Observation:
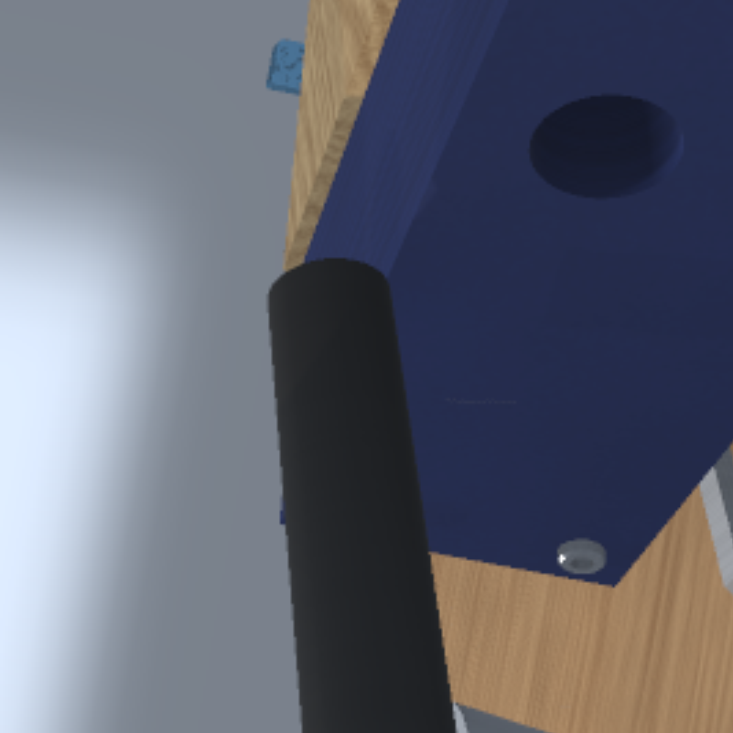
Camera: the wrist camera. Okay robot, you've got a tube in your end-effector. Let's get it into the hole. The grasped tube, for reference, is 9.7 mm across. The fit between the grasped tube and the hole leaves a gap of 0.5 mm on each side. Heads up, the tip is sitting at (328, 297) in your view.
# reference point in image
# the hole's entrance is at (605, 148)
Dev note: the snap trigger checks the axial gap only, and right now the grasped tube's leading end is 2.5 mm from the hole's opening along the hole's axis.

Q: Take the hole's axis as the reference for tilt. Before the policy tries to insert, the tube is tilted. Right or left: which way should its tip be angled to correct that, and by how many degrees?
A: Right, 8 degrees
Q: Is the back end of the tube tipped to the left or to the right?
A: right
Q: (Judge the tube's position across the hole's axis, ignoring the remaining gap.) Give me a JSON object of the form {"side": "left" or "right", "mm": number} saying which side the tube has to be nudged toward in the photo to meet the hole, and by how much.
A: {"side": "right", "mm": 20.3}
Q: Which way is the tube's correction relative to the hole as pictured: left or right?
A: Right
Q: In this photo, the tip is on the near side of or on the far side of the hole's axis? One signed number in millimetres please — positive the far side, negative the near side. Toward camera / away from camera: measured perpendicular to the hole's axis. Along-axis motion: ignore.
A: 14.3
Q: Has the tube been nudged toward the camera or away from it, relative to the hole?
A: Away from it
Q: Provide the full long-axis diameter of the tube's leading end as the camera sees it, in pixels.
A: 123
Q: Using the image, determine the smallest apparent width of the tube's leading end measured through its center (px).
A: 75
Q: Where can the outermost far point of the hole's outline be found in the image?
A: (601, 198)
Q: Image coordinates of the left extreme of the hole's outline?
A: (529, 148)
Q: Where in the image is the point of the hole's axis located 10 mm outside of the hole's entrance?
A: (615, 258)
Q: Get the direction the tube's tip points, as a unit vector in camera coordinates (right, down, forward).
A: [-0.05, -0.72, 0.69]
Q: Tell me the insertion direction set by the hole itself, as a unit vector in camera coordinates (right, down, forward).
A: [0.10, -0.72, 0.69]
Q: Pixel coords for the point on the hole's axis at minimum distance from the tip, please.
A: (608, 174)
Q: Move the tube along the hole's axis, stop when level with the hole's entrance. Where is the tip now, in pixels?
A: (330, 272)
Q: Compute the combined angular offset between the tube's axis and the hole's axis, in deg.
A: 8
